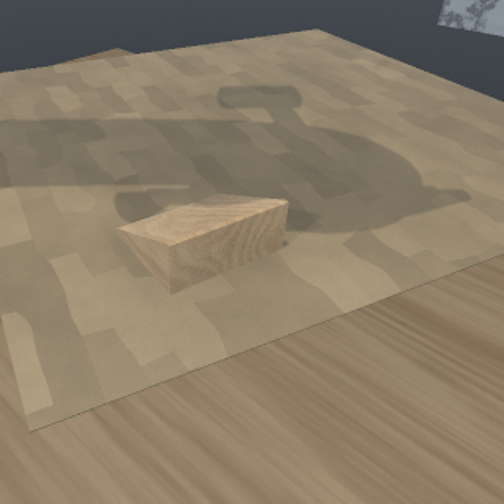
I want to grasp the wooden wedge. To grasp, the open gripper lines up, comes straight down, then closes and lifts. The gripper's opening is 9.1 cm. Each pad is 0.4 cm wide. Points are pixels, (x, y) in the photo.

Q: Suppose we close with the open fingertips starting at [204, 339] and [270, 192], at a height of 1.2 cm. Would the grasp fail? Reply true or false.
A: true
